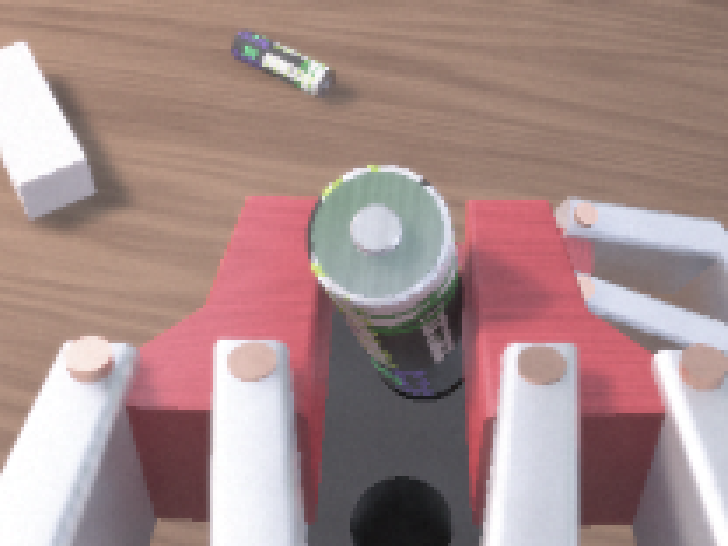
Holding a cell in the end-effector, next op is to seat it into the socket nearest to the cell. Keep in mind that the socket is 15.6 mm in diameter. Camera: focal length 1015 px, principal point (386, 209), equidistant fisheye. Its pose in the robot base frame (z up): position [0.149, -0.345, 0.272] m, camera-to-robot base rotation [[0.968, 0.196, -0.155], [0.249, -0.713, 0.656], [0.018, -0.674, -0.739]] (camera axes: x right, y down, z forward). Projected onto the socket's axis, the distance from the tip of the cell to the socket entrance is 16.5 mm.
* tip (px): (423, 346)
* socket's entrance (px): (424, 355)
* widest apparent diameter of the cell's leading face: 100 px
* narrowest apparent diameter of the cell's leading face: 96 px
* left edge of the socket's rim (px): (375, 356)
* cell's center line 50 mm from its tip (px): (377, 232)
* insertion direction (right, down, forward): [0.04, 0.48, 0.88]
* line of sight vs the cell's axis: 14°
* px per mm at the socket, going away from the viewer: 5.9
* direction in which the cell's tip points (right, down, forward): [0.12, 0.35, 0.93]
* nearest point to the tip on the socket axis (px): (423, 315)
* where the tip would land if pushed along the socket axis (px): (424, 384)
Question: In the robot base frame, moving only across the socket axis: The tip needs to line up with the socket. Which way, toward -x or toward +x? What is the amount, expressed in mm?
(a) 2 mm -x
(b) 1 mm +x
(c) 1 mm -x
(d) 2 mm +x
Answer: c
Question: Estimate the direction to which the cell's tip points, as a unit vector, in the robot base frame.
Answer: [0.04, 0.39, -0.92]
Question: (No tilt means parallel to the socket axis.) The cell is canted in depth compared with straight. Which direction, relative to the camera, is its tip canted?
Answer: Away from the camera
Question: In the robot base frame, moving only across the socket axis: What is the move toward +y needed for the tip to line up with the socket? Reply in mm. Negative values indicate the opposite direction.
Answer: 5
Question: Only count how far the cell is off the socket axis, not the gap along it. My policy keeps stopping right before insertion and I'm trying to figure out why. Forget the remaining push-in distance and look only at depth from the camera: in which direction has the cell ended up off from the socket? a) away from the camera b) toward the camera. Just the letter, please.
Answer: b
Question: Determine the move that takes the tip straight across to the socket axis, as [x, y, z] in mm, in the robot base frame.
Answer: [-1.1, 4.6, 1.2]
